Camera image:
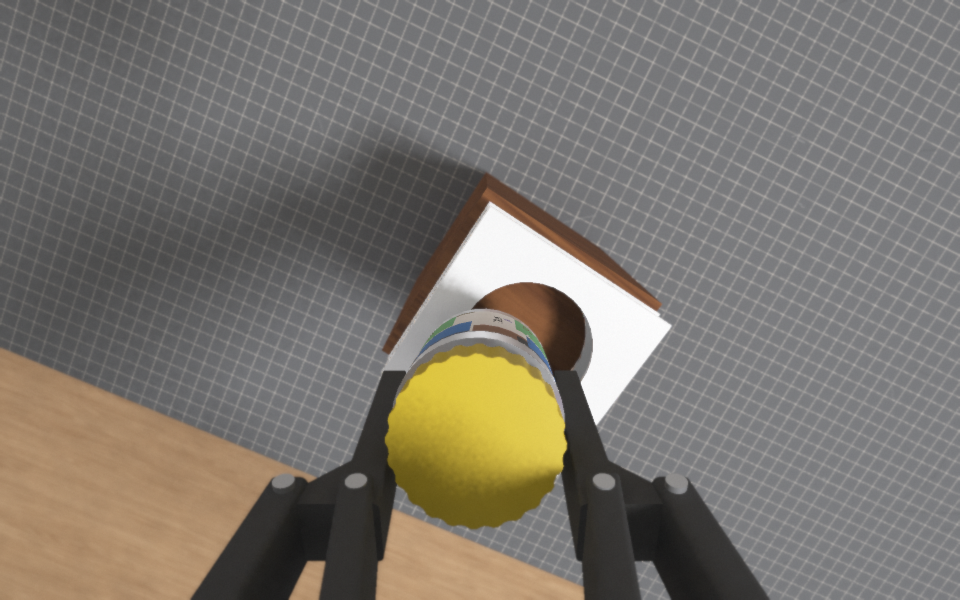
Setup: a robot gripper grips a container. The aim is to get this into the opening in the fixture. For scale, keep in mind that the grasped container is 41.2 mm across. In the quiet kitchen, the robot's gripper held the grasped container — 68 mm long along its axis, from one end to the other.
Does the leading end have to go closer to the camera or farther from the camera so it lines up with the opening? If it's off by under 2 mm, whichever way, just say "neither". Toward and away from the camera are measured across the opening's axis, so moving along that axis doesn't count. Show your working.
Leading end at (483, 371), opening at (525, 347)
Gap along the axis ≈ 7.5 mm
Pushed straight in, it lands at (483, 363)
Its miss has a component of 11.8 px farther from the camera
Scale that way ≈ 2.86 px/mm
Offset = 11.8 / 2.86 = 4.1 mm
Answer: closer
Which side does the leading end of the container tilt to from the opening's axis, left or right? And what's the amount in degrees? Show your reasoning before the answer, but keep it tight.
Leading end at (483, 371)
50 mm back along its center line: (478, 418)
If it were straight, that would be at (482, 442)
The difference has a component of 2.1 px left
At about 4.1 px/mm, that's 2.1 / 4.1 = 0.5 mm
Its tail end leans asin(0.5 / 50) = 1° that way, so its leading end points right
Answer: right, 1°
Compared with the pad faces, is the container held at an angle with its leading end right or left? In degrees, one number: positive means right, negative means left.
2
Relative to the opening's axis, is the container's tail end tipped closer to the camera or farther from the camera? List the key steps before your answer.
Leading end at (483, 371)
50 mm back along its center line: (478, 418)
If it were straight, that would be at (482, 442)
The difference has a component of 24.0 px closer to the camera
At about 3.78 px/mm, that's 24.0 / 3.78 = 6.3 mm
Its tail end leans asin(6.3 / 50) = 7° that way, so its leading end points farther from the camera
Answer: closer
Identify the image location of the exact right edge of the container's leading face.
(540, 366)
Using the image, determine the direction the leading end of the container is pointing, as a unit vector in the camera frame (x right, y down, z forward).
[0.03, -0.12, 0.99]
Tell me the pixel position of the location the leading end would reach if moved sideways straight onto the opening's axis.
(527, 355)
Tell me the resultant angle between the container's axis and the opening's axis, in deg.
7°
